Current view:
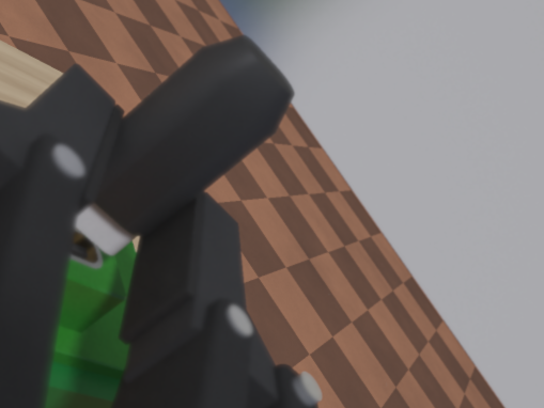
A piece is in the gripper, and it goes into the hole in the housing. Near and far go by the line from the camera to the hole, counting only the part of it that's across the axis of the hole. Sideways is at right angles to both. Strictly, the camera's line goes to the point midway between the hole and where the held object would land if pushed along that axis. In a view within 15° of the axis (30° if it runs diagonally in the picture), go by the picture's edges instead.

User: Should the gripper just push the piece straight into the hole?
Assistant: No. Roll the piece 29° anticlockwise, as seen from its rear end. Then guide it straight in.
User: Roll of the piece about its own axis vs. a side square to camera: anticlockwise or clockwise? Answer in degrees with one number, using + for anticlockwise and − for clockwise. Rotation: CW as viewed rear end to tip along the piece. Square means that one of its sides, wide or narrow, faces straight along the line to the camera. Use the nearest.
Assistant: 16
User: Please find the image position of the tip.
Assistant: (83, 223)
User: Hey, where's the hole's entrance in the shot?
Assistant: (64, 239)
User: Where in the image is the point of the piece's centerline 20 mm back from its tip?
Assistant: (169, 149)
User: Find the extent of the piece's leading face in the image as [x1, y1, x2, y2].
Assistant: [48, 190, 116, 255]
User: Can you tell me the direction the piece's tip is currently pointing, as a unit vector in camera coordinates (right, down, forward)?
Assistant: [-0.75, 0.58, 0.32]
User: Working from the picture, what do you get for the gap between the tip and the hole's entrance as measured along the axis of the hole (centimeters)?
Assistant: 0.45
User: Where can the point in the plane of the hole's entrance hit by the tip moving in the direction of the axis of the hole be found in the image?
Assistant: (64, 238)
